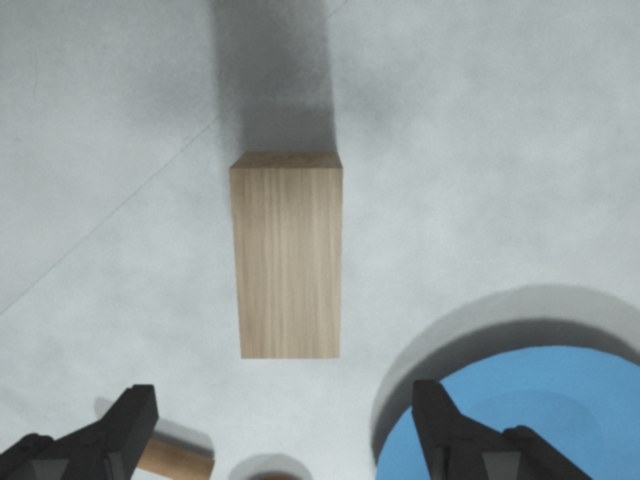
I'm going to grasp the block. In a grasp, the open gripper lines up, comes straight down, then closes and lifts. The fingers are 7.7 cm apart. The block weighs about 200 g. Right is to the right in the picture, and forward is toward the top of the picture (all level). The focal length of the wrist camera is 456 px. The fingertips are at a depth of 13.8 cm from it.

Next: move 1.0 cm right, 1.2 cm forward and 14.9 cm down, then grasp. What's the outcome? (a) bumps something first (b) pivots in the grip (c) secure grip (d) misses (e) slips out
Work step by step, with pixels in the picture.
Open fingertips: [251, 220] and [379, 219]
Their height above the table: 1.3 cm
Way in: a finger hits the block at [233, 234].
Answer: a

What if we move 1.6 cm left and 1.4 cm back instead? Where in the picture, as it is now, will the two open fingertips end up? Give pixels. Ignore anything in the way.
[110, 437] and [357, 433]

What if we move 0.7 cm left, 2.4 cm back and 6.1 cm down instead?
[193, 356] and [366, 353]

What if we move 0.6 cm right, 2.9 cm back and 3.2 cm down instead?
[209, 407] and [406, 404]

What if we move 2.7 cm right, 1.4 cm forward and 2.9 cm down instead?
[255, 312] and [473, 309]
